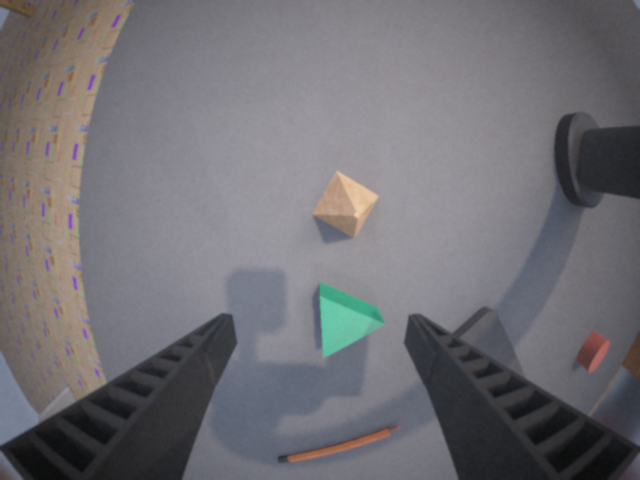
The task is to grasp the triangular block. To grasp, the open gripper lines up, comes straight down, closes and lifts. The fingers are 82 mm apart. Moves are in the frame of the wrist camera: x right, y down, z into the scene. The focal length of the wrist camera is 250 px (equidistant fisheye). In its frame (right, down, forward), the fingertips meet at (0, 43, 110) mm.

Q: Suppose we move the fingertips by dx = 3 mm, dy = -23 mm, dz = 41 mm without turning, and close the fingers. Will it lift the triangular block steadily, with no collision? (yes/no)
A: no

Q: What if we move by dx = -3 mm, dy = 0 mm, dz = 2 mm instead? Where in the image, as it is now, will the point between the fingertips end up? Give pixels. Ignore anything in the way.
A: (314, 330)

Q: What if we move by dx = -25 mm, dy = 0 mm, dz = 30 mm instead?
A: (278, 313)

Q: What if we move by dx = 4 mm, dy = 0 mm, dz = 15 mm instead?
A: (328, 321)

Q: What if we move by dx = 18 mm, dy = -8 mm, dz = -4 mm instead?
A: (361, 318)

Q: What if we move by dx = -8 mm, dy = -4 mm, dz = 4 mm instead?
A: (304, 320)

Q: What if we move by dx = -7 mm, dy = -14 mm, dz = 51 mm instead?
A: (309, 284)
